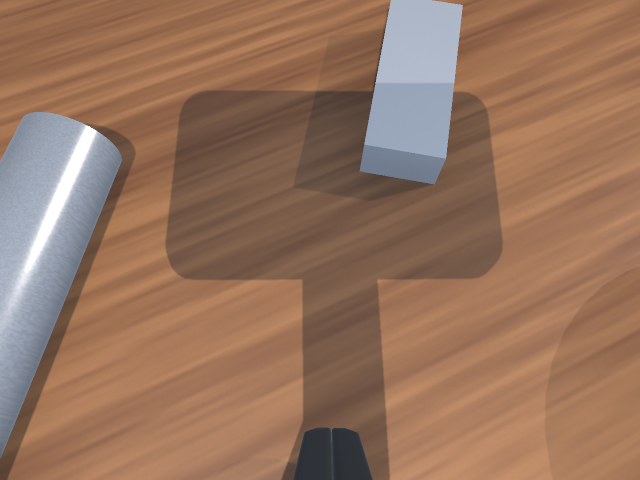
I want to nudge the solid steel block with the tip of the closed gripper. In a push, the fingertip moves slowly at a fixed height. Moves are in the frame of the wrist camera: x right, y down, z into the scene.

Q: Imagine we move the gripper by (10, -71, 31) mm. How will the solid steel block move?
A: It slides, and turns clockwise by about 10° (seen from above).
